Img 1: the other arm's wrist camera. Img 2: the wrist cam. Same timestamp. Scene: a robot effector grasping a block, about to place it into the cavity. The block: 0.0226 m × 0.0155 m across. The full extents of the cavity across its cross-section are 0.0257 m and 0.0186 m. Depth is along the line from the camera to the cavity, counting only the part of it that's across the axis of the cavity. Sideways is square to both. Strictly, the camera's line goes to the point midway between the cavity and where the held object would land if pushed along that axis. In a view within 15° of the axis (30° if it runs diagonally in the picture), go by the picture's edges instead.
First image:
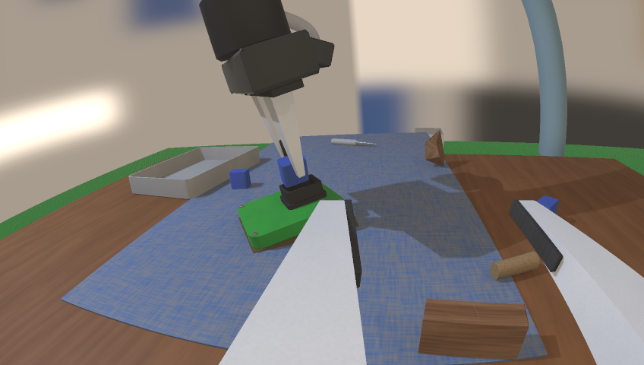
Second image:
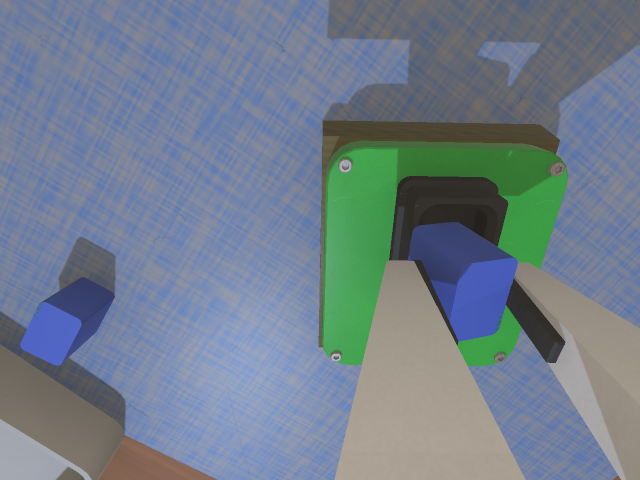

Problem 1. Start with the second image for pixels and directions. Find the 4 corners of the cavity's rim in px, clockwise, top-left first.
[427, 210], [493, 211], [474, 288], [415, 287]
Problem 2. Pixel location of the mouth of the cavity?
[452, 251]
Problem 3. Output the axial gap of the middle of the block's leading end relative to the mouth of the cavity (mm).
2.2 mm
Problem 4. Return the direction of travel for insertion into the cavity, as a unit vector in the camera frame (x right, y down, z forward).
[-0.01, -0.43, 0.90]
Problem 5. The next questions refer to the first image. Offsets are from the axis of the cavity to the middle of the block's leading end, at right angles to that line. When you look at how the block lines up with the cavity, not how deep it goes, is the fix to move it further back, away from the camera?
No
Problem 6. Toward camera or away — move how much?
6.1 mm toward the camera.
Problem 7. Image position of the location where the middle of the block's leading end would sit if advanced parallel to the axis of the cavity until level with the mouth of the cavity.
[295, 181]
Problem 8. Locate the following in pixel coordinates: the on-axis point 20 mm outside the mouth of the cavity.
[294, 162]
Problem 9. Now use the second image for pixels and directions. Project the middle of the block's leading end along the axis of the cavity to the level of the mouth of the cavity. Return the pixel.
[429, 255]
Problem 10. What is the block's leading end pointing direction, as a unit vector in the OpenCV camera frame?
[-0.27, -0.42, 0.87]
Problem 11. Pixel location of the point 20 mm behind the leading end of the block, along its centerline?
[475, 297]
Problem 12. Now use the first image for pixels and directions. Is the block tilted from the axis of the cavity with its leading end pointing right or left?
Left
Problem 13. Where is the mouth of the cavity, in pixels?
[299, 183]
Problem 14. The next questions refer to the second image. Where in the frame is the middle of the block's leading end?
[431, 259]
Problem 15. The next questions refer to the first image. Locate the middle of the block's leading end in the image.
[295, 179]
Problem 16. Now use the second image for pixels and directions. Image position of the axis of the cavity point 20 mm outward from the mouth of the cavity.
[480, 288]
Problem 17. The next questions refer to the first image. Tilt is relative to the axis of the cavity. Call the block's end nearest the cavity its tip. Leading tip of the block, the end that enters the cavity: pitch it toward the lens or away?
Toward the lens
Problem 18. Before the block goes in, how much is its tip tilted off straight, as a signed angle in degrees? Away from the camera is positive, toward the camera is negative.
+15°
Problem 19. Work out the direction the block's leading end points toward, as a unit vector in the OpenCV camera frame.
[0.11, 0.80, 0.58]
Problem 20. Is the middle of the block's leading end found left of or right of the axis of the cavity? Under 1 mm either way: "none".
Left
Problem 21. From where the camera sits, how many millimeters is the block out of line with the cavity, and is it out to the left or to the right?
3.0 mm, to the left
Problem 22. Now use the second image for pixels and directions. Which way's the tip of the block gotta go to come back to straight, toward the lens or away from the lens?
Away
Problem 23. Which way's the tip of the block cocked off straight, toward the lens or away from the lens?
Toward
